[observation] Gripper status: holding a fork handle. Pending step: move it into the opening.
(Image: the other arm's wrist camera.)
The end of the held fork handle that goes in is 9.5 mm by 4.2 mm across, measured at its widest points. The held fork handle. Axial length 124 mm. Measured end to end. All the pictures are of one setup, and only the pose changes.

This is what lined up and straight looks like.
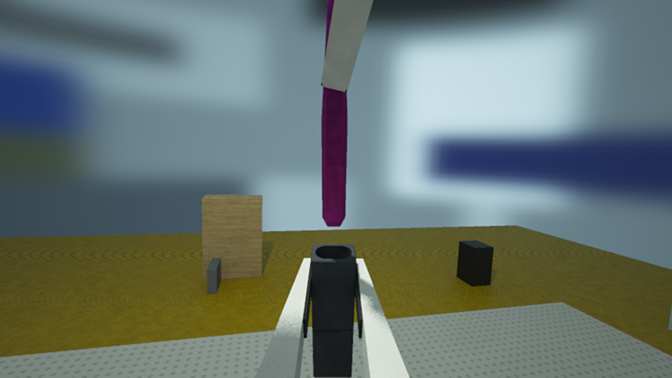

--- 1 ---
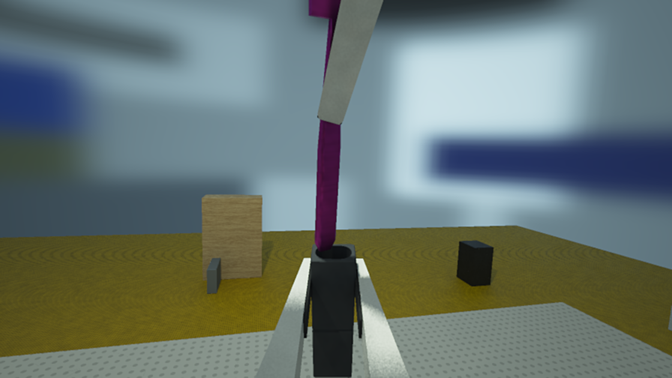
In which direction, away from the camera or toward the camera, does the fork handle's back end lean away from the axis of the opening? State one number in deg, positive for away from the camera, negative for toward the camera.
2.2
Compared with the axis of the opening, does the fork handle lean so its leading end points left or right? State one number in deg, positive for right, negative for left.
-2.4
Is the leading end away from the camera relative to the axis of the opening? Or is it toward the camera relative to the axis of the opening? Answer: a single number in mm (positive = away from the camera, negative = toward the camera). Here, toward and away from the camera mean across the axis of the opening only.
0
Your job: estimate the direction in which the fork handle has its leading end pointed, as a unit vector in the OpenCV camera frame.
[-0.05, 0.94, 0.33]

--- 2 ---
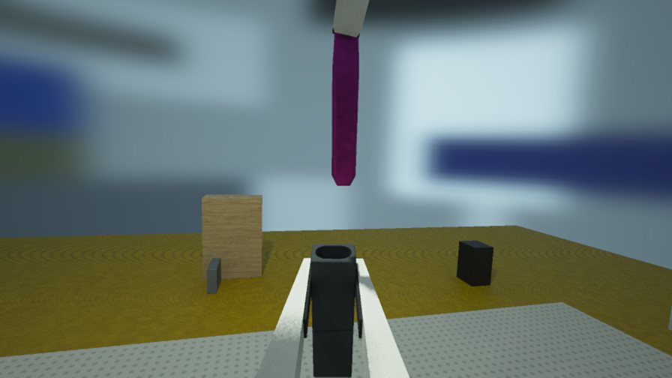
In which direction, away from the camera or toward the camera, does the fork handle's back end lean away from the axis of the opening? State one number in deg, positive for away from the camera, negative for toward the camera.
0.0
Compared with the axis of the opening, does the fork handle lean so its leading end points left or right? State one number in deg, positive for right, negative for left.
0.0
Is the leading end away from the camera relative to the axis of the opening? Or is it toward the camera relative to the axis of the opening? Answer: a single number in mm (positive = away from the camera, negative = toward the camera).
3
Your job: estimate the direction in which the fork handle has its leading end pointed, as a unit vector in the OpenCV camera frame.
[-0.01, 0.93, 0.36]

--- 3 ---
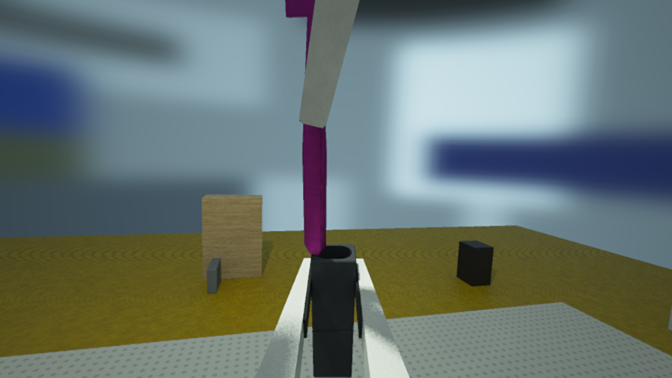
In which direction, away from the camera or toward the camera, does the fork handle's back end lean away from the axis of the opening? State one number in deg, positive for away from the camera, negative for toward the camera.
-0.4
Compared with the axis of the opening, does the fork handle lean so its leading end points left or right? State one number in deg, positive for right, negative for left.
-0.5
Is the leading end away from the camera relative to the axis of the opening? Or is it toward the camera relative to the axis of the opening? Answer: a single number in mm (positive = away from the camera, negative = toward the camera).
-3
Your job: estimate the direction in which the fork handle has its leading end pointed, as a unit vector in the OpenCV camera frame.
[-0.02, 0.93, 0.37]

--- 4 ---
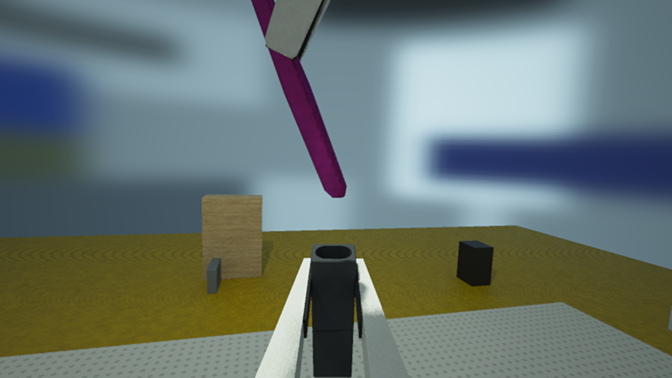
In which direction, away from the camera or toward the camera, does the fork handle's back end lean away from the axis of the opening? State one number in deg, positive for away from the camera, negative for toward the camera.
-12.2
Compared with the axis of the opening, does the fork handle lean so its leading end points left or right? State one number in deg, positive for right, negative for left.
18.5
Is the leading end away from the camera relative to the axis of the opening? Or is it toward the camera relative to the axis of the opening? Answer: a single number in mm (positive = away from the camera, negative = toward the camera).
-1
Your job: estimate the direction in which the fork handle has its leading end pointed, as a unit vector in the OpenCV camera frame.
[0.31, 0.79, 0.52]
